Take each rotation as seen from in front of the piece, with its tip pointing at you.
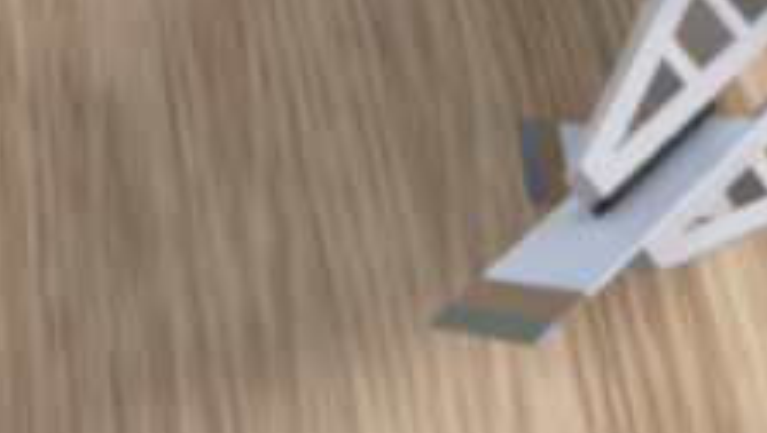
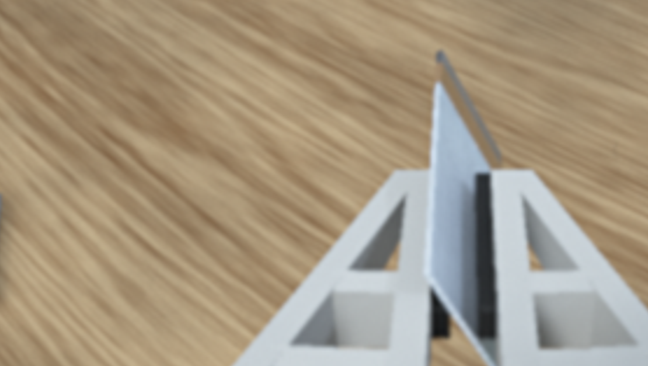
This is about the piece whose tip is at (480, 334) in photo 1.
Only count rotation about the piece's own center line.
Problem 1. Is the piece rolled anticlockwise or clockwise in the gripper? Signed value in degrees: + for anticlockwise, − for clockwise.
-26.5

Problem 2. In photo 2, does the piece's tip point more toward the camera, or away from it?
away

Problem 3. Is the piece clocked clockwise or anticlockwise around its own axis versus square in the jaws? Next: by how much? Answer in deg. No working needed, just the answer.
26.5° clockwise
